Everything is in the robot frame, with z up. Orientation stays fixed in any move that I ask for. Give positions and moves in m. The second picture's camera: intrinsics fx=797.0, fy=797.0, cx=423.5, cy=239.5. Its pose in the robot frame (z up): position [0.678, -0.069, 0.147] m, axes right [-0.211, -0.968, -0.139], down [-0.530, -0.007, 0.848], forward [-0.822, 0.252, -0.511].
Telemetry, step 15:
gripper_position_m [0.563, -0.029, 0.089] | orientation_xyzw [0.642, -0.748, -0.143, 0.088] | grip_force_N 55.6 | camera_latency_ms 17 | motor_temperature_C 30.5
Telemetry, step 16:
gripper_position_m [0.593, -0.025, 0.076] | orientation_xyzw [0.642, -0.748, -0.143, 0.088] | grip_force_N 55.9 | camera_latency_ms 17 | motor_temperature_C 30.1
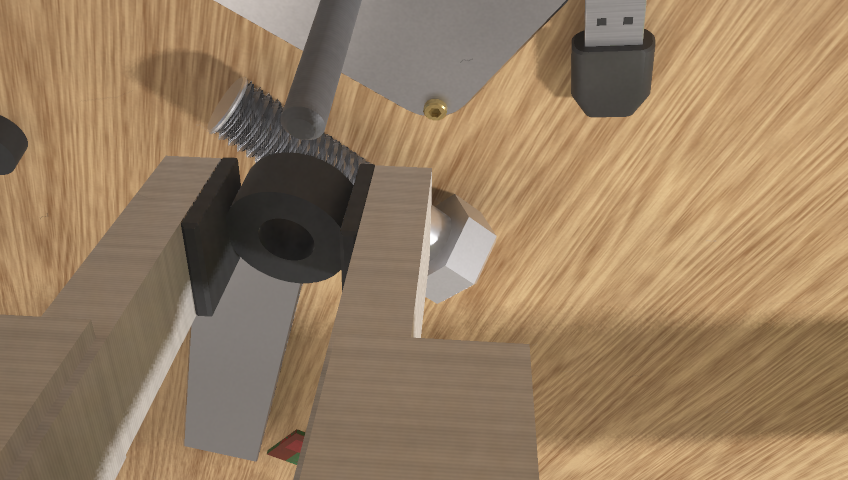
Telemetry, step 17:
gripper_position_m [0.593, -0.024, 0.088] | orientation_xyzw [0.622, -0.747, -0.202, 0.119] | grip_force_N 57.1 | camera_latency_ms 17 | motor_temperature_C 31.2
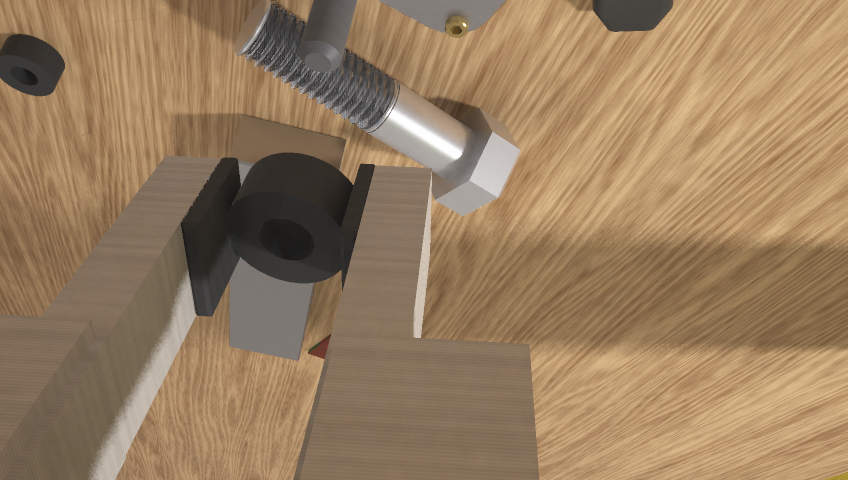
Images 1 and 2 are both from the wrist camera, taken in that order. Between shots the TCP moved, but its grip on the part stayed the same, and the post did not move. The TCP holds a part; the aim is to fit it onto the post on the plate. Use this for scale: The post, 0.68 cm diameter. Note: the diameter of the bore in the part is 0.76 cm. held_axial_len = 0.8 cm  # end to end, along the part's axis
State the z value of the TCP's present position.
0.088 m

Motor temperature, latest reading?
31.2 C

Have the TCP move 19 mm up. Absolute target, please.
[0.593, -0.024, 0.107]

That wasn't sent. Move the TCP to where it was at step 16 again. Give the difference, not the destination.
[0.000, -0.001, -0.012]
